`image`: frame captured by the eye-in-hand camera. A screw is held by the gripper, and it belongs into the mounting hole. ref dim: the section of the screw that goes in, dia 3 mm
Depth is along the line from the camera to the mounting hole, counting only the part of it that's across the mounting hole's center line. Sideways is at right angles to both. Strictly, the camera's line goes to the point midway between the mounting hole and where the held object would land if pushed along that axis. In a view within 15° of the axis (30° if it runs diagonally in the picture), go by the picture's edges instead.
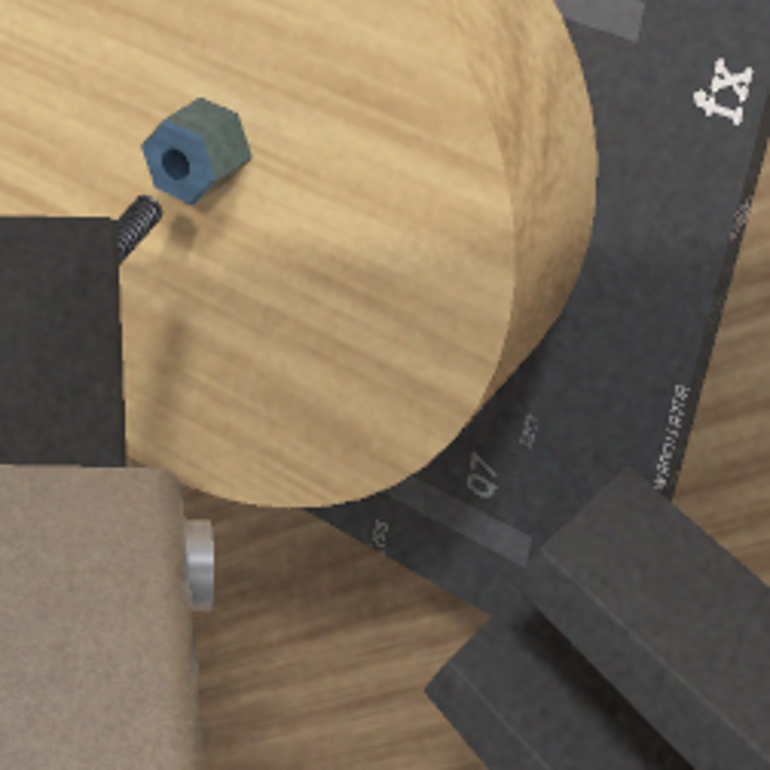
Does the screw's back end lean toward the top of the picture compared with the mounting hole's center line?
No

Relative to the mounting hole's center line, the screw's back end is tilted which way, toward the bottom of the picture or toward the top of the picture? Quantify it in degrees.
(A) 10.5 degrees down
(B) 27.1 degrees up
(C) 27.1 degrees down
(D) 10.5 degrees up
A

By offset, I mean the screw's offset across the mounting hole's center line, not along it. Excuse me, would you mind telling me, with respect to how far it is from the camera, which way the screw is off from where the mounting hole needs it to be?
Too near the camera

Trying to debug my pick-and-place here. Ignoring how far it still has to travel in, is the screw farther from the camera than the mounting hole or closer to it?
Closer

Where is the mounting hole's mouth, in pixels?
(175, 164)

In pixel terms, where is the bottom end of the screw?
(149, 207)

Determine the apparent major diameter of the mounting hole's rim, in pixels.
34 px

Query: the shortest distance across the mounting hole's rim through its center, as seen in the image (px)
25 px

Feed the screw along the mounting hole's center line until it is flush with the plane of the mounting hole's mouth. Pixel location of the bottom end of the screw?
(197, 175)
